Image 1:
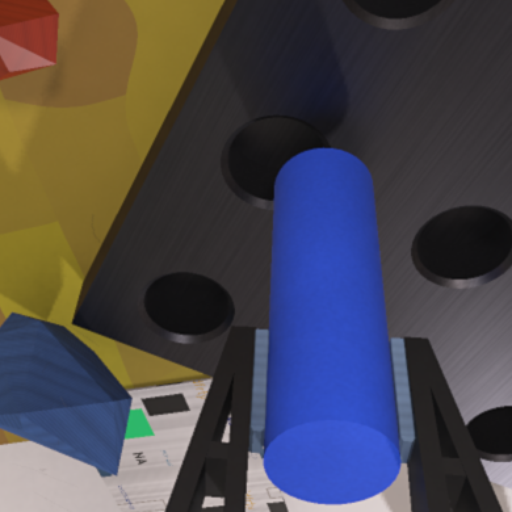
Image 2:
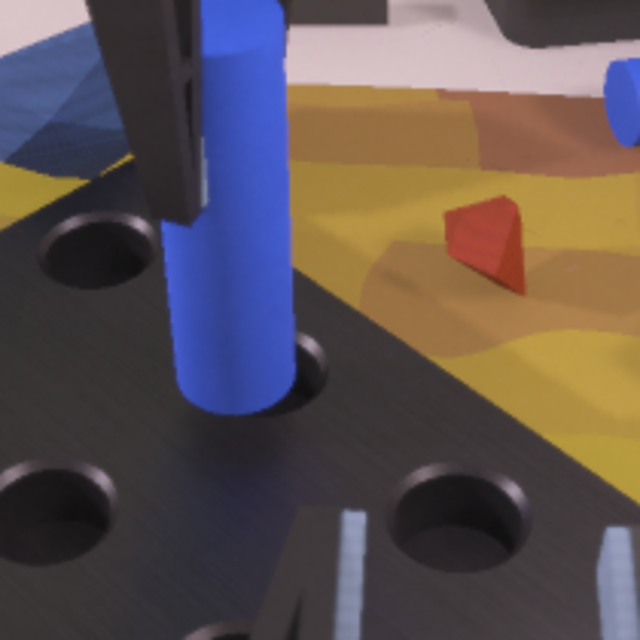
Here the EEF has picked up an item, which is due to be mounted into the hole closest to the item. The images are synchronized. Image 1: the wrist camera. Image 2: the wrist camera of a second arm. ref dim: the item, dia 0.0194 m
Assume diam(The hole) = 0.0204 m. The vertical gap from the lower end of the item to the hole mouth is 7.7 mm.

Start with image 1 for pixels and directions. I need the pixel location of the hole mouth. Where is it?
(277, 164)
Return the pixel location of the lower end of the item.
(323, 189)
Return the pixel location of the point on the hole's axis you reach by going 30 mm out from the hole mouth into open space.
(273, 258)
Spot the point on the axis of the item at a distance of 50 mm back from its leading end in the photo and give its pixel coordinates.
(328, 376)
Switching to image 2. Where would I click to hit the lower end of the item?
(235, 372)
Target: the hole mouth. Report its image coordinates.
(261, 370)
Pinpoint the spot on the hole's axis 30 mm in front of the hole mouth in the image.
(254, 233)
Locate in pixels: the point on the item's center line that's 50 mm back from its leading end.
(219, 120)
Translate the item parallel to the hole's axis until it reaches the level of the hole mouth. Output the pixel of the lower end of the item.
(238, 405)
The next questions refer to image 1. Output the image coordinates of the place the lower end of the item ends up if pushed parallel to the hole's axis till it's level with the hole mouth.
(322, 167)
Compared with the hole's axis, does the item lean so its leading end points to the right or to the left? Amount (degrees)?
0°
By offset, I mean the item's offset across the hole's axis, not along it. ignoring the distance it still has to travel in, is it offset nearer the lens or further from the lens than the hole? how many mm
further from the lens, 0.9 mm
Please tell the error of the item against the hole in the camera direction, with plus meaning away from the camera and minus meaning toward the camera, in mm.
+0.9 mm
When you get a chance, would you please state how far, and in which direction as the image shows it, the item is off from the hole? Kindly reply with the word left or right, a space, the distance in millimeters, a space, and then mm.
right 9.3 mm
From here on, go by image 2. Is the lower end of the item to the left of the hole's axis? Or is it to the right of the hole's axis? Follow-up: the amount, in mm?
Left, 4.3 mm
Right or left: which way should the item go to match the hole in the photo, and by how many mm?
Right, 4.3 mm
